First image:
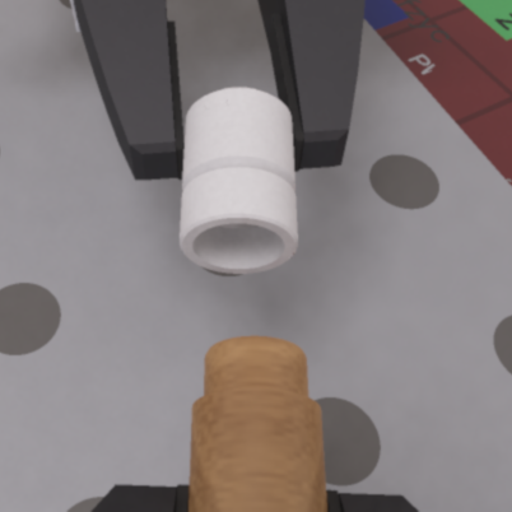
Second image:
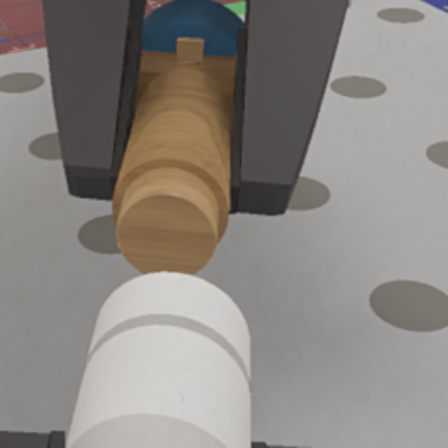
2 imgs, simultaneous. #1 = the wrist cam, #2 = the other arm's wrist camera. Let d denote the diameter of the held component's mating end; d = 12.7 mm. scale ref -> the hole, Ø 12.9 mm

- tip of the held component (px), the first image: (255, 355)
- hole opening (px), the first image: (238, 247)
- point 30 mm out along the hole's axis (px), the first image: (238, 469)
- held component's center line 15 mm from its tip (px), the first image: (256, 481)
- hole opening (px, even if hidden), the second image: (172, 337)
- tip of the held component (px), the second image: (165, 238)
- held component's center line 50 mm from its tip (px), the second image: (187, 93)
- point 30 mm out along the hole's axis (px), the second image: (187, 206)
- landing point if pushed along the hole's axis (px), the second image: (153, 316)
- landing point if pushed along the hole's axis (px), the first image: (253, 238)

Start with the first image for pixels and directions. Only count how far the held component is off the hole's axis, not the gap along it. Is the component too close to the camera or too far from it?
Too close

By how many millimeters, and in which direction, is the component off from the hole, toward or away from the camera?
2.3 mm toward the camera
